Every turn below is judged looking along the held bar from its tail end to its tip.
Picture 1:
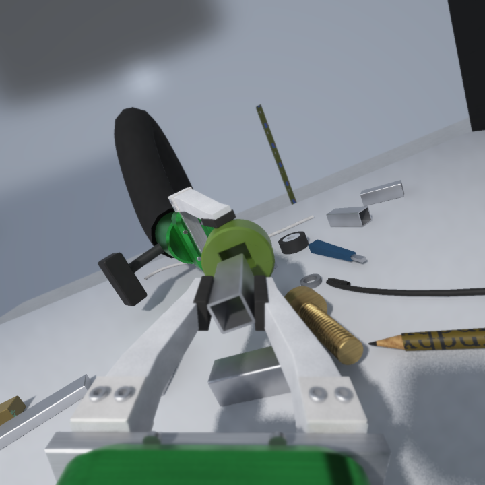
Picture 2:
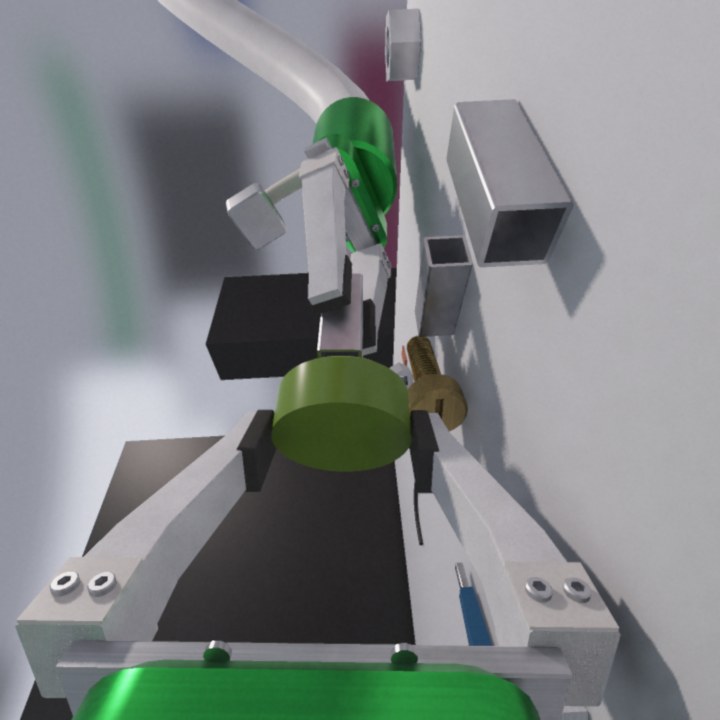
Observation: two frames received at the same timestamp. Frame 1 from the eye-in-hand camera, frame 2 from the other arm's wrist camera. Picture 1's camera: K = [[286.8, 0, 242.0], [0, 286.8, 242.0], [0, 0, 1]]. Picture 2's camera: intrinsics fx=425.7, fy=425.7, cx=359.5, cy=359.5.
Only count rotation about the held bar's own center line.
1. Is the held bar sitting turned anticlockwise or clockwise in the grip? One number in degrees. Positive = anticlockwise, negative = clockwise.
23
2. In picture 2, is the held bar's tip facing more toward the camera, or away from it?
toward
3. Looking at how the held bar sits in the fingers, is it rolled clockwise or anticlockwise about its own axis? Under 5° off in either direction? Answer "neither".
anticlockwise
